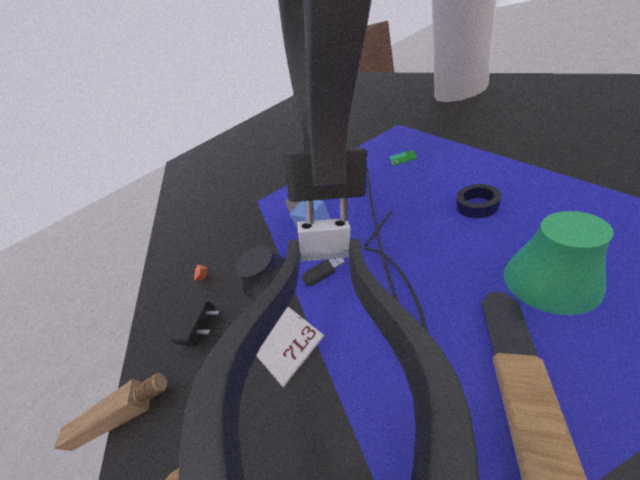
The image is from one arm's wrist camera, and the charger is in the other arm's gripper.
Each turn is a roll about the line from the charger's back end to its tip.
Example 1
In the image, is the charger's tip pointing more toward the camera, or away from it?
away
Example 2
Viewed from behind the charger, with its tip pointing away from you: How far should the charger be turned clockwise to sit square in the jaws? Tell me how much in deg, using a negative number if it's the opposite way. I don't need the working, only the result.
-7
